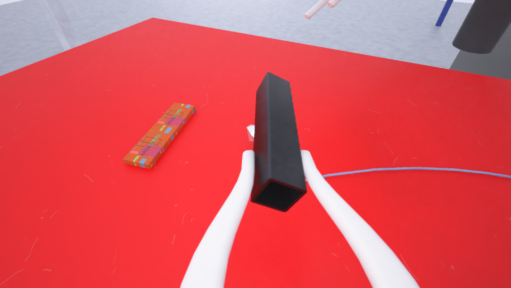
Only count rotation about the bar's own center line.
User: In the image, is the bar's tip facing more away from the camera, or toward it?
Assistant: Away
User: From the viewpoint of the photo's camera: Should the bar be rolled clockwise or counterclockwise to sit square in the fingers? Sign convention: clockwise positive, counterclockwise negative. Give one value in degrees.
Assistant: -26
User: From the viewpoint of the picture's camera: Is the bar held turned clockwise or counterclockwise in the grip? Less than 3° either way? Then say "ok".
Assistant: Clockwise
